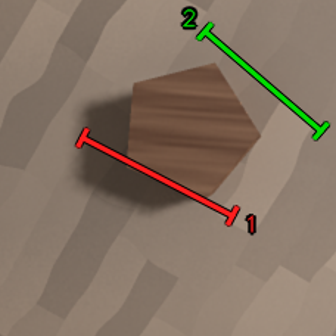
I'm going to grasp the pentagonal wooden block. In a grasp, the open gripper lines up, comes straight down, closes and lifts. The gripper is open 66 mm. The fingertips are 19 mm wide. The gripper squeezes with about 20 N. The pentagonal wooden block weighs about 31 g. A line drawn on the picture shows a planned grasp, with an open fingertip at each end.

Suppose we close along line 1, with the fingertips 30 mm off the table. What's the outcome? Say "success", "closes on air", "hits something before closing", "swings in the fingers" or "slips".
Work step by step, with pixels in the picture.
Open fingertips: [82, 137] and [232, 215]
Way in: clear.
Between the pads: nothing. They close 4 mm short of it.
Answer: closes on air
